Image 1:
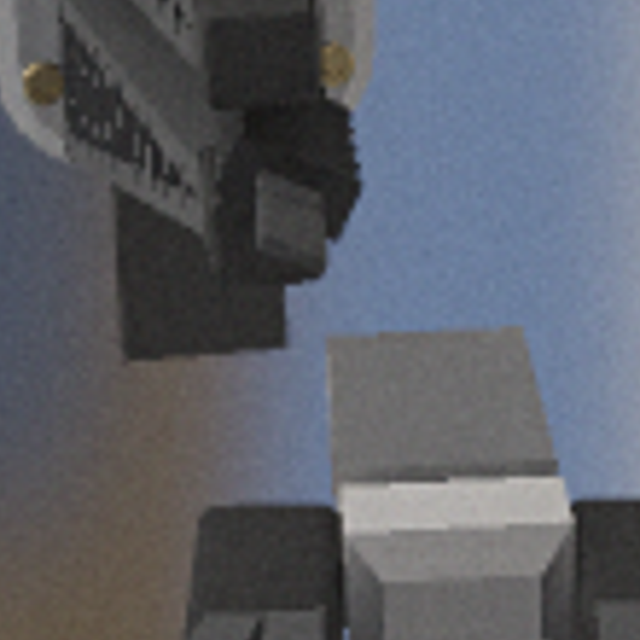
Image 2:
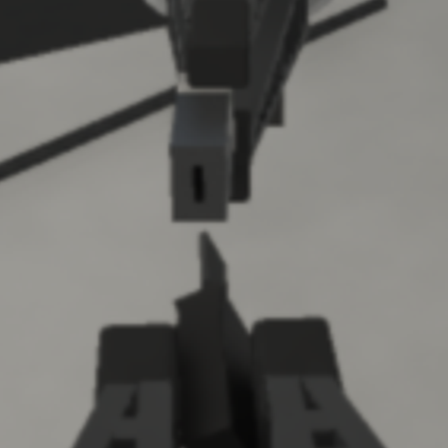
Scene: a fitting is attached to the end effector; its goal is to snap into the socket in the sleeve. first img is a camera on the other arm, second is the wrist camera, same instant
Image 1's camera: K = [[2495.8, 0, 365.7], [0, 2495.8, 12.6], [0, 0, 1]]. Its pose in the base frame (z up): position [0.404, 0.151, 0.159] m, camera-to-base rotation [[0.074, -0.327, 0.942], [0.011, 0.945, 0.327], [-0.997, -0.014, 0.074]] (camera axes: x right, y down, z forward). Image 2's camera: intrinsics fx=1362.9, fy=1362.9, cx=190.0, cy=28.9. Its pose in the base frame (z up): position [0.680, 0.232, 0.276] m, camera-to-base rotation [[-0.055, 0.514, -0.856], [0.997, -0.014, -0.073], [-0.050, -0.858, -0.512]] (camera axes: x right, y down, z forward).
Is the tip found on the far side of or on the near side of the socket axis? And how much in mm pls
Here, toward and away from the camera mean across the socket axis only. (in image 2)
near side, 7.5 mm

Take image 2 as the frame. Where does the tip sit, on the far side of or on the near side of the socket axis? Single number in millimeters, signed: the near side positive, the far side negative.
7.5

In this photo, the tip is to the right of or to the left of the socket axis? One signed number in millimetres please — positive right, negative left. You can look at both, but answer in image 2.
2.4

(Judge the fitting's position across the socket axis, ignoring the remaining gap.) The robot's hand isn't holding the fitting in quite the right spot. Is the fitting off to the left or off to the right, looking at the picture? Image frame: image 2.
It's off to the right.

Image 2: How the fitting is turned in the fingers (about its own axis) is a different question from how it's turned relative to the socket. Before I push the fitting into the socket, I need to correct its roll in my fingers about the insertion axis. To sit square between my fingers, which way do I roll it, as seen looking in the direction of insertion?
Clockwise

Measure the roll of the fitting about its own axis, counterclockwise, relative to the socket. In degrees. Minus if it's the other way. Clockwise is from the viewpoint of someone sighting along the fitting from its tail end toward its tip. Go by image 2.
25

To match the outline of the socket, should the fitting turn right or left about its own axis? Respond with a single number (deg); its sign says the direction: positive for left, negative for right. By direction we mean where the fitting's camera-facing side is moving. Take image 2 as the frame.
-25
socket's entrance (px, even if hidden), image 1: (425, 388)
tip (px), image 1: (292, 254)
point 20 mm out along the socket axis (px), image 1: (401, 248)
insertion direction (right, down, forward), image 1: [0.06, 0.33, -0.94]
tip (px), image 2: (212, 248)
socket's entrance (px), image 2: (198, 184)
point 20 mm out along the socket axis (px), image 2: (189, 268)
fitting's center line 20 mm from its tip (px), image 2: (220, 360)
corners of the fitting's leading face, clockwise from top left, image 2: (197, 233), (206, 229), (227, 264), (217, 268)
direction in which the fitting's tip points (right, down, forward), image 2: [-0.03, -0.40, 0.92]
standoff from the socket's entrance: 26.9 mm
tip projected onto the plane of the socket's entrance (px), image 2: (221, 136)
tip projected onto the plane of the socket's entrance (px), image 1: (306, 442)
